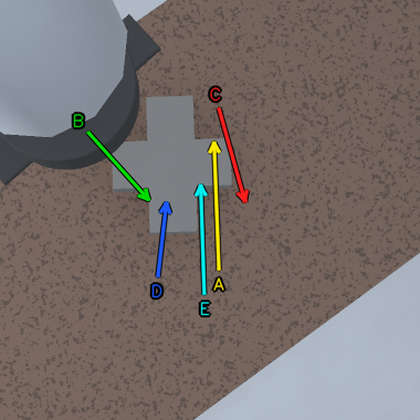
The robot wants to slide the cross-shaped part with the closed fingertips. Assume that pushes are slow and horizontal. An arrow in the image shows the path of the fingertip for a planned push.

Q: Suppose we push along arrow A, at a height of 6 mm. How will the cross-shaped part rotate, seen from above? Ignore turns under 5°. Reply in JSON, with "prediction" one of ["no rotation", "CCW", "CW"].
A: {"prediction": "CCW"}
